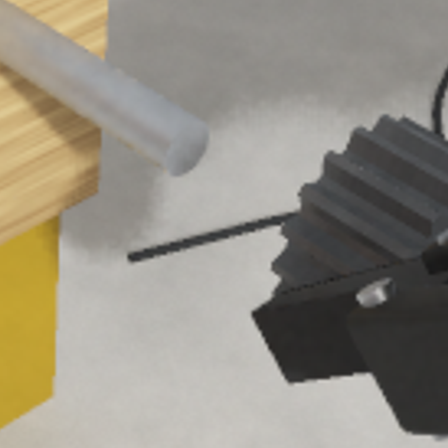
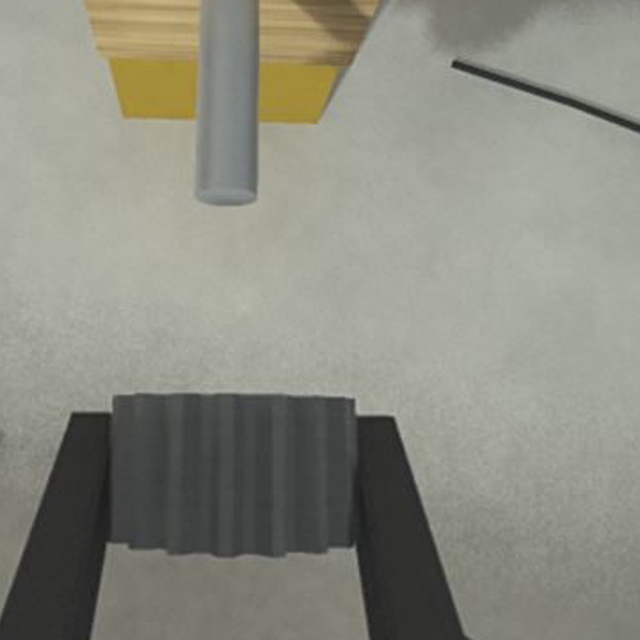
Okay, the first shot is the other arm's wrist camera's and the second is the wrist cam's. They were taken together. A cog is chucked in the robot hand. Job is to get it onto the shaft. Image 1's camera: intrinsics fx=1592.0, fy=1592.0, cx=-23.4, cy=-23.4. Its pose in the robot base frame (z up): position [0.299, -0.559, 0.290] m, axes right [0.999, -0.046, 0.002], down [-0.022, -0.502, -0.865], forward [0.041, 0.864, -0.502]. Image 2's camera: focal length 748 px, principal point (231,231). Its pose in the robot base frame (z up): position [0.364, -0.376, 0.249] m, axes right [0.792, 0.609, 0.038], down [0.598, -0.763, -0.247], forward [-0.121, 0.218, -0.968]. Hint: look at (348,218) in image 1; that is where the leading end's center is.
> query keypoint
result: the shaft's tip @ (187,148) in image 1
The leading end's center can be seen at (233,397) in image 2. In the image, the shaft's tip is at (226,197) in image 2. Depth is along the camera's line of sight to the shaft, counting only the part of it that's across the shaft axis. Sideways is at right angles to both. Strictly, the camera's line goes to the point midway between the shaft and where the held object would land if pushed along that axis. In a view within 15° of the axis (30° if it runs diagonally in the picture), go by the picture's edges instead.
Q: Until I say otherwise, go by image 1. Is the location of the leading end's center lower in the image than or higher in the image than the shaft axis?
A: higher

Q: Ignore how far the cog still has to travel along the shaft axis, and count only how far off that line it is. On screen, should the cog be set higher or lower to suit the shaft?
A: lower

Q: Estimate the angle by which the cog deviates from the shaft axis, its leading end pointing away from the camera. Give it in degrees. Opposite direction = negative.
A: -0.1

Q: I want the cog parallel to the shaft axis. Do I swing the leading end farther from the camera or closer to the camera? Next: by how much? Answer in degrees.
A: 0.1° farther

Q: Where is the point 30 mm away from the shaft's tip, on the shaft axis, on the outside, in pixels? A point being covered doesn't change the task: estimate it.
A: (327,238)

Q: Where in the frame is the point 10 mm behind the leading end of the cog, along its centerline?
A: (402,251)

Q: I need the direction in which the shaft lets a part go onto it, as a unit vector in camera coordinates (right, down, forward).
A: [-0.63, -0.39, 0.67]

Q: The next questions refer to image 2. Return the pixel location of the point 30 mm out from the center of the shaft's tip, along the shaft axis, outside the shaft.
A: (222,384)

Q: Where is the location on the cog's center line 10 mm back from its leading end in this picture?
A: (233,468)

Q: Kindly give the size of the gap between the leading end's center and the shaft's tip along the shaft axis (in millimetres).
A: 32.2

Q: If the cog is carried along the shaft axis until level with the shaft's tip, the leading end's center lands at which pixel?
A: (237,189)

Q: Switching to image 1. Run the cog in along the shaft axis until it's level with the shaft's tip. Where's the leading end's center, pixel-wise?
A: (196,123)
